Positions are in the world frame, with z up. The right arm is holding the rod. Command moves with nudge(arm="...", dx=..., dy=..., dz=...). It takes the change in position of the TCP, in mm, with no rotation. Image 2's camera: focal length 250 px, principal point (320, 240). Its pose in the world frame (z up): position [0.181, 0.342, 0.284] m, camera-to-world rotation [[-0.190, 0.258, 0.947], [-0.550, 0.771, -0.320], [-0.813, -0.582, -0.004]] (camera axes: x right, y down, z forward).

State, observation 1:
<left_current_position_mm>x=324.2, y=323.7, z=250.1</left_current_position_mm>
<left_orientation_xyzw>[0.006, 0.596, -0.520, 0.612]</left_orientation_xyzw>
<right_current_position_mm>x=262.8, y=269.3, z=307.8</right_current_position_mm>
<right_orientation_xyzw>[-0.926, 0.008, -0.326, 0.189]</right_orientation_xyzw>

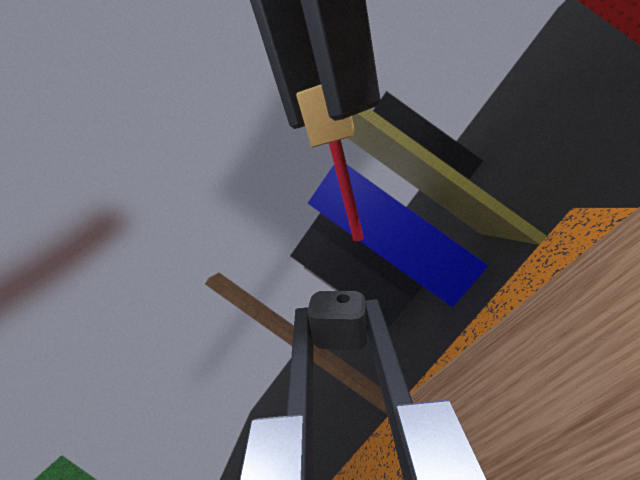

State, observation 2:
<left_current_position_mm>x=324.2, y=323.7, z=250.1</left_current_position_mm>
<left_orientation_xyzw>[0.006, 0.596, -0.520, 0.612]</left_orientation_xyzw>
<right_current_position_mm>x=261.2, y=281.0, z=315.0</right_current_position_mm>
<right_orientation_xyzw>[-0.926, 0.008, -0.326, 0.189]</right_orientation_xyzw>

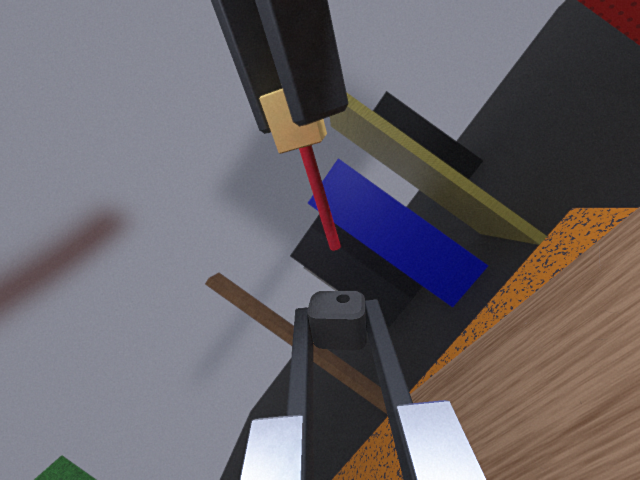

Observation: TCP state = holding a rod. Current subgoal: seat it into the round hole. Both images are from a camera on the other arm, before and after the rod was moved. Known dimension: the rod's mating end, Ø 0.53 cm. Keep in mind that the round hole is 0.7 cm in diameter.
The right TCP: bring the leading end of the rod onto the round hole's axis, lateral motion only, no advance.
nudge(arm="right", dx=-3.3, dy=1.8, dz=-2.0)

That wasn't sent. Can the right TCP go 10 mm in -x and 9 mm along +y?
nudge(arm="right", dx=-10.0, dy=9.0, dz=0.0)
